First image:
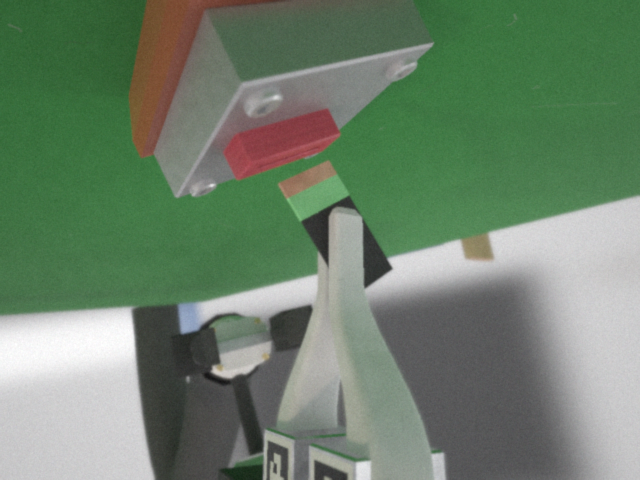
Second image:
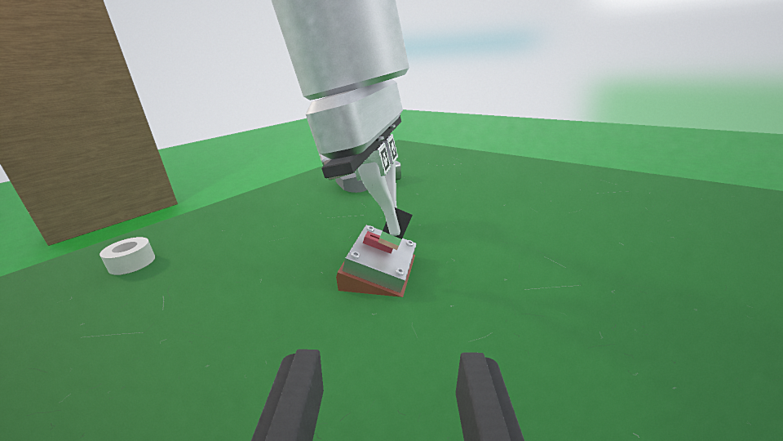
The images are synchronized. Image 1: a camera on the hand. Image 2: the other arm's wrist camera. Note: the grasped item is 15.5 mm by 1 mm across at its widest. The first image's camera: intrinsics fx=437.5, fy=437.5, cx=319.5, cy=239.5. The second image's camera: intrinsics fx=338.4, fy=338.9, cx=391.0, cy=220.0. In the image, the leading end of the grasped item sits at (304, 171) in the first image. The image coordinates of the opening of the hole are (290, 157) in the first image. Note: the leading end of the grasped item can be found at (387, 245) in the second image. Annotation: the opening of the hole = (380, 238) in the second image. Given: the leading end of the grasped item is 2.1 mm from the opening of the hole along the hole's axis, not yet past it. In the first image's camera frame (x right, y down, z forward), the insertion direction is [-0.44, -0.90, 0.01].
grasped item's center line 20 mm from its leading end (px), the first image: (347, 243)
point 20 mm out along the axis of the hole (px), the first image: (332, 241)
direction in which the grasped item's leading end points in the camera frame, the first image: [-0.51, -0.86, 0.02]
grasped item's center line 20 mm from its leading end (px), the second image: (396, 223)
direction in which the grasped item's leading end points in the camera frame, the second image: [-0.34, 0.83, 0.45]
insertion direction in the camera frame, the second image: [-0.27, 0.83, 0.49]
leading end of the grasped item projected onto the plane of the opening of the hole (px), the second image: (386, 248)
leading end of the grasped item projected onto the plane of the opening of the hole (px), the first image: (300, 163)
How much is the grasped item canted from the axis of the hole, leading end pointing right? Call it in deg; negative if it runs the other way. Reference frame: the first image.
-5
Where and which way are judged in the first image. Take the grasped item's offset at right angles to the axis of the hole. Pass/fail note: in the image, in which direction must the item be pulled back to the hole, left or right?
Left
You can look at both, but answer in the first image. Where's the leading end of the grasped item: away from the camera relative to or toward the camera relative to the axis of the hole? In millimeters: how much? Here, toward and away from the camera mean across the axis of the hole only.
11.6 mm away
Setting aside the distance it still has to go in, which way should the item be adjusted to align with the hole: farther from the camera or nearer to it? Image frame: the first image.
Nearer
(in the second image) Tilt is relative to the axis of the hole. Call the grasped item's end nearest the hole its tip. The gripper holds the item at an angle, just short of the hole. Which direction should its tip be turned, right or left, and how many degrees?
Right, 4 degrees
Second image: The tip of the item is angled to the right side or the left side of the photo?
It is angled to the left side.
